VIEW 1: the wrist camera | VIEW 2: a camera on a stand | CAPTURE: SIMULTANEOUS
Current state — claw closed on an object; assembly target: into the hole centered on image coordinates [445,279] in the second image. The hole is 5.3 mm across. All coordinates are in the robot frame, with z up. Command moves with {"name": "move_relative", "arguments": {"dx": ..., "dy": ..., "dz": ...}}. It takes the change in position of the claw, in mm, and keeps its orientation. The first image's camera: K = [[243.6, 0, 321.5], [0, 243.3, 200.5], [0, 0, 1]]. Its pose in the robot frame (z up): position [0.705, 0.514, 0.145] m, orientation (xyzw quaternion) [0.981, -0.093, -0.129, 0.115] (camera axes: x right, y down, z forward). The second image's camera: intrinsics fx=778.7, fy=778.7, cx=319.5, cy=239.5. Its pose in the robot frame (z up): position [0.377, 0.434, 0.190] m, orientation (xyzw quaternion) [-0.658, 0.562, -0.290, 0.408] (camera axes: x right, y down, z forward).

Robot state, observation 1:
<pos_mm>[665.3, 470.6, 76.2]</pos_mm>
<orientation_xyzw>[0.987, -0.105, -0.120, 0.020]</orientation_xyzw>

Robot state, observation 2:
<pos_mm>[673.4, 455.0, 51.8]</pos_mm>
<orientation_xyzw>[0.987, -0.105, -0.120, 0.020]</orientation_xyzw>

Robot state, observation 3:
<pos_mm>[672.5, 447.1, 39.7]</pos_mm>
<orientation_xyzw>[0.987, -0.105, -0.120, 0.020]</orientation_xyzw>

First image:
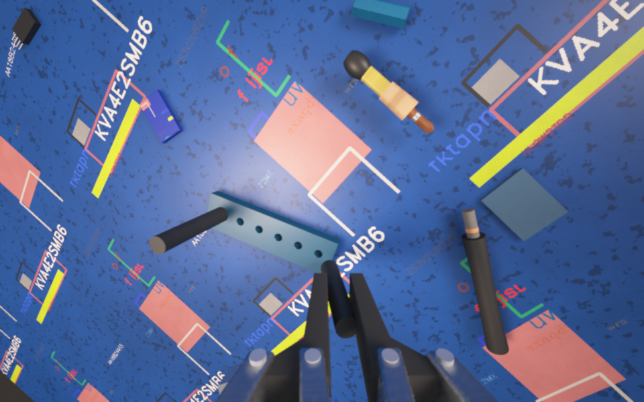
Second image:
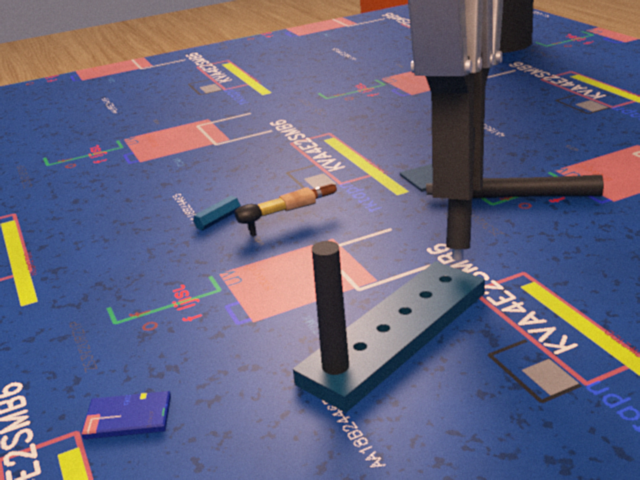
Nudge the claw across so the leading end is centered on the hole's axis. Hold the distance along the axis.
{"name": "move_relative", "arguments": {"dx": -6.8, "dy": 4.6, "dz": 0.0}}
